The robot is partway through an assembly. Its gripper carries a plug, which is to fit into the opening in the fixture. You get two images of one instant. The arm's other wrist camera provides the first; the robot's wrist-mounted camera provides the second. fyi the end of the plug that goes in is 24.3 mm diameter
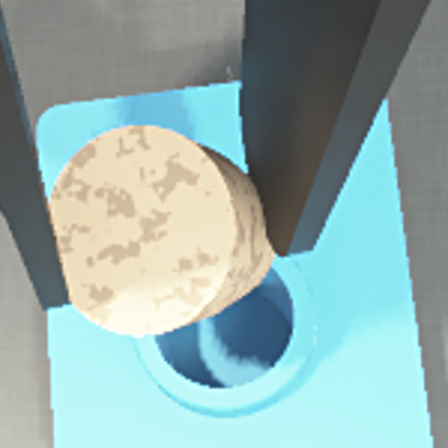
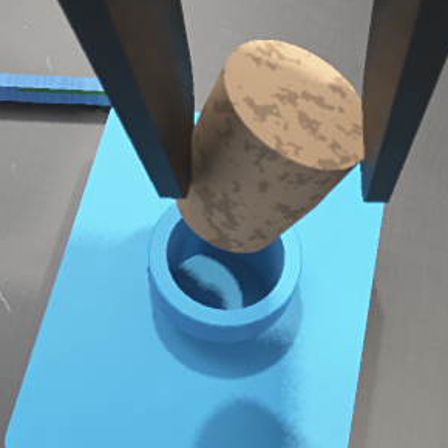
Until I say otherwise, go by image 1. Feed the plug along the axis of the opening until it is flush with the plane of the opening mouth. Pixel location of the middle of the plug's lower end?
(227, 290)
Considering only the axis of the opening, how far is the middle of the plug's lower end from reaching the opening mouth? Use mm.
31.5 mm
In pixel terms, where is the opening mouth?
(222, 318)
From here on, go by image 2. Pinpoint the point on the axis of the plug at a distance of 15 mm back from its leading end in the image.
(265, 151)
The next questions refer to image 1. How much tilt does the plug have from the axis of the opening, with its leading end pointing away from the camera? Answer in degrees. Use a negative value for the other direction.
12.1
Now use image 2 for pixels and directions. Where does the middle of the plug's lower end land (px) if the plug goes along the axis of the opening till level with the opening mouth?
(215, 273)
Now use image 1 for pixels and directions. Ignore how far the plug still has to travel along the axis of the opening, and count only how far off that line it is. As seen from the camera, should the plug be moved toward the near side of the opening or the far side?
near
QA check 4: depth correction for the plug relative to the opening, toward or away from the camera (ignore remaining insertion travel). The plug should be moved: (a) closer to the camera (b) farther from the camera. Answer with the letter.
a
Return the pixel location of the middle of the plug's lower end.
(212, 234)
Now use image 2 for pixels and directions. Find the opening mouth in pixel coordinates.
(226, 254)
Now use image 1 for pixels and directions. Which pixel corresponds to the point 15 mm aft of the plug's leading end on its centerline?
(173, 233)
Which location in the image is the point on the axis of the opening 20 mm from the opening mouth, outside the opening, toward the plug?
(212, 288)
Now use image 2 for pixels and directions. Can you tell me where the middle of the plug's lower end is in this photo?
(227, 204)
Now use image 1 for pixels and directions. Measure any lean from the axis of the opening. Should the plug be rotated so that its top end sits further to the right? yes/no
yes
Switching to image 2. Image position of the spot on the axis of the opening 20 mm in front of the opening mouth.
(234, 211)
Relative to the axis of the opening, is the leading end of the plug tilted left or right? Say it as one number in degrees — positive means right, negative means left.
-17.5
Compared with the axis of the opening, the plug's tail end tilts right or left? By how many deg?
17.5° right
